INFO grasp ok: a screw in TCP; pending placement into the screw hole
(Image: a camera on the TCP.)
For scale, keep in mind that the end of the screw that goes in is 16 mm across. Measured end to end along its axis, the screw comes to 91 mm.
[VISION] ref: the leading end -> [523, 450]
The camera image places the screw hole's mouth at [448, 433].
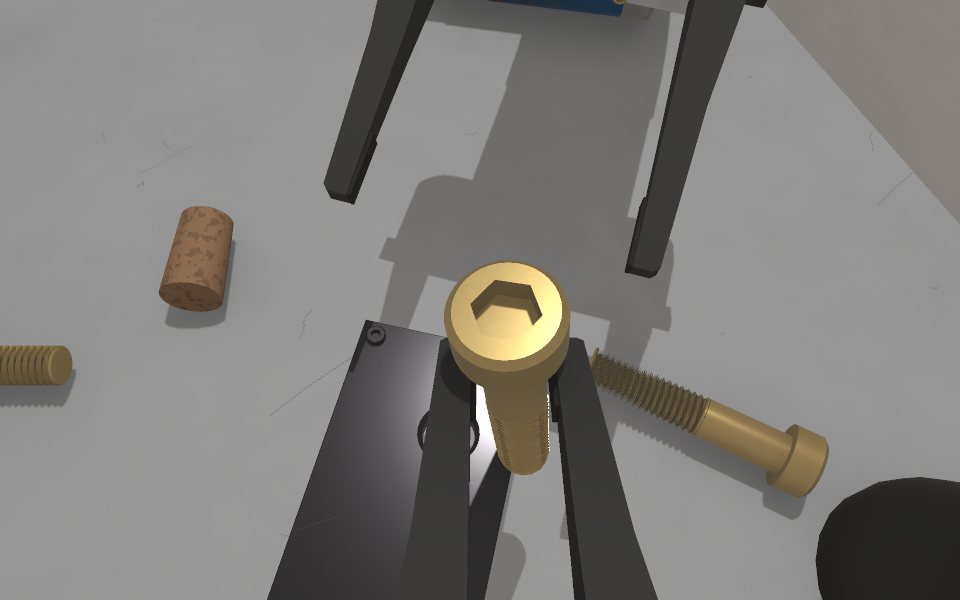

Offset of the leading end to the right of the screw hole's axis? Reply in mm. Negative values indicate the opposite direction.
23.6
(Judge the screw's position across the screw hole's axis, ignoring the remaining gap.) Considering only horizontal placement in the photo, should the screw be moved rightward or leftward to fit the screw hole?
It should be moved leftward.
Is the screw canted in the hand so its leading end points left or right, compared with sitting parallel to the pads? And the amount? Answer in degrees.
5 degrees right
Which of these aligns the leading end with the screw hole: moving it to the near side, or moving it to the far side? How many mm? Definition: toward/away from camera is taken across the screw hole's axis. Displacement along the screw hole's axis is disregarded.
3.3 mm to the far side
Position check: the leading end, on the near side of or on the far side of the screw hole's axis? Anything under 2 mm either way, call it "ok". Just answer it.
near side
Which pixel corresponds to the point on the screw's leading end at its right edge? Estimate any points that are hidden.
[547, 452]
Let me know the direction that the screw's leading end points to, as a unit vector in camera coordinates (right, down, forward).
[0.09, 0.49, 0.87]
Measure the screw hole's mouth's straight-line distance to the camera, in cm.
22.0 cm
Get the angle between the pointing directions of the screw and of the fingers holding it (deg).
71
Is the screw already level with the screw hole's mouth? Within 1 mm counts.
yes
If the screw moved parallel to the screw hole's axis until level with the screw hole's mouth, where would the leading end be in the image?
[523, 451]
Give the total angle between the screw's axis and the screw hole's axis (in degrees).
7
